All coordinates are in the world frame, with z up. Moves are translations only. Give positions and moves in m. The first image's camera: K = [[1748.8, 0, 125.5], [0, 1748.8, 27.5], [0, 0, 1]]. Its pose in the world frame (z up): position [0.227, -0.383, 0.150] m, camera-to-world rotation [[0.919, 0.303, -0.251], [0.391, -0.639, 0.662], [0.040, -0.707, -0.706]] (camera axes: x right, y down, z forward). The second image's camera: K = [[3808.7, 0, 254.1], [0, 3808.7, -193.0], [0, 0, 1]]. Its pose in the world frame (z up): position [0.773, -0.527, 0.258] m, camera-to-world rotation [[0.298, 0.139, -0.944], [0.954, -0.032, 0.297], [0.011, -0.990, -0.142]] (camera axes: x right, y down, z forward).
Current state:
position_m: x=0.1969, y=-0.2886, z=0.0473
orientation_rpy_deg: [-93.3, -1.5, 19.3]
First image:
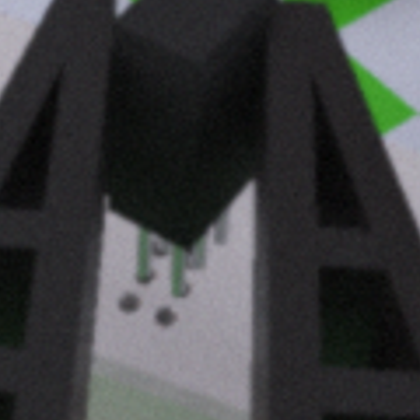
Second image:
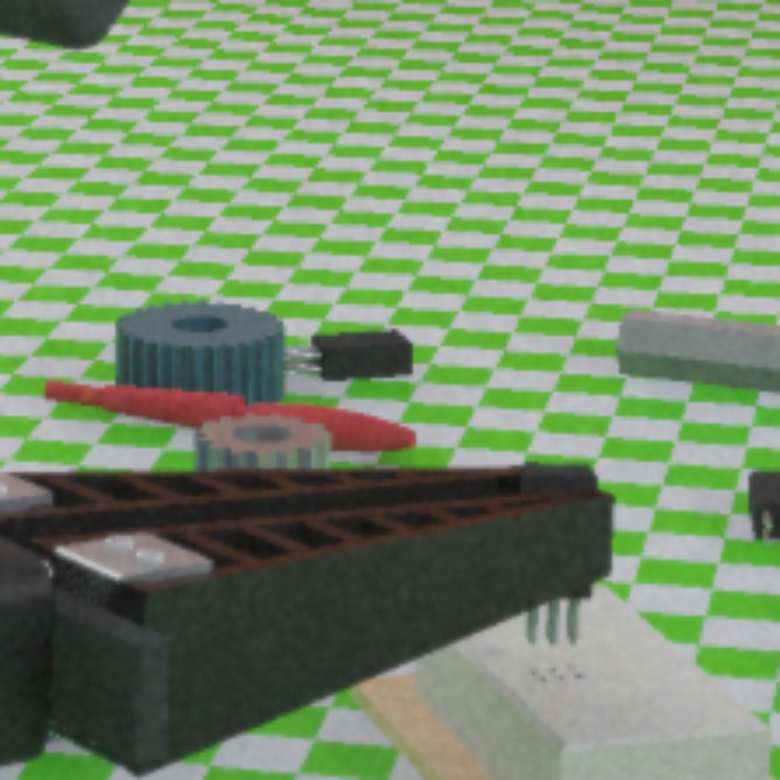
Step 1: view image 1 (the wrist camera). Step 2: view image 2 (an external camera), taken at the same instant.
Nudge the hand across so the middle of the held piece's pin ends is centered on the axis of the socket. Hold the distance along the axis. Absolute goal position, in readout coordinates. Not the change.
x=0.1948, y=-0.2870, z=0.0473
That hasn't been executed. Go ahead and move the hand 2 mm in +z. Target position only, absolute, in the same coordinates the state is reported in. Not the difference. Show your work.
Now at x=0.1969, y=-0.2886, z=0.0473
Move by x=0.0000, y=0.0000, z=0.0020
x: 0.1969 + 0.0000 = 0.1969
y: -0.2886 + 0.0000 = -0.2886
z: 0.0473 + 0.0020 = 0.0493
Answer: x=0.1969, y=-0.2886, z=0.0493
